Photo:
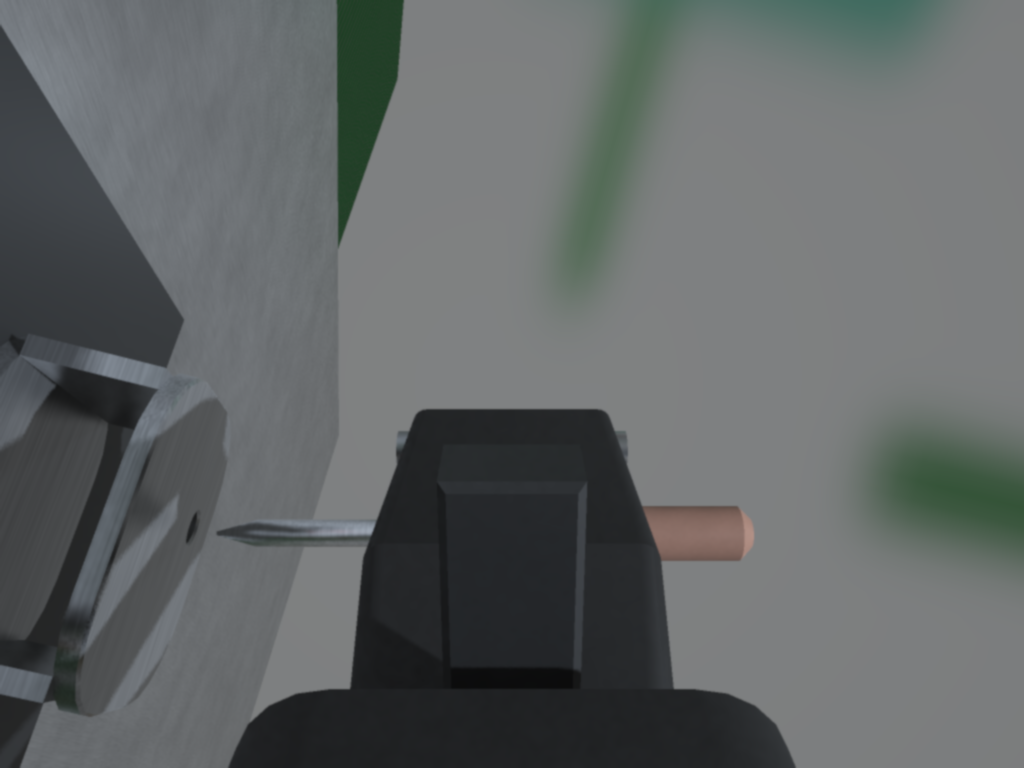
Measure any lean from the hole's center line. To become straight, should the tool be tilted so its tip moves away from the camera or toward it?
It should be tilted so its tip moves toward the camera.
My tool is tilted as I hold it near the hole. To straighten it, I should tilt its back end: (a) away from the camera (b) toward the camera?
a
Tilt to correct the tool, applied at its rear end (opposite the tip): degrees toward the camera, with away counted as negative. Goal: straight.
-8°
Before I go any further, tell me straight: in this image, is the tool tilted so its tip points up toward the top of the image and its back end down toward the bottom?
No
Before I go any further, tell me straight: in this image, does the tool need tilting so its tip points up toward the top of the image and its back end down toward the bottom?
Yes
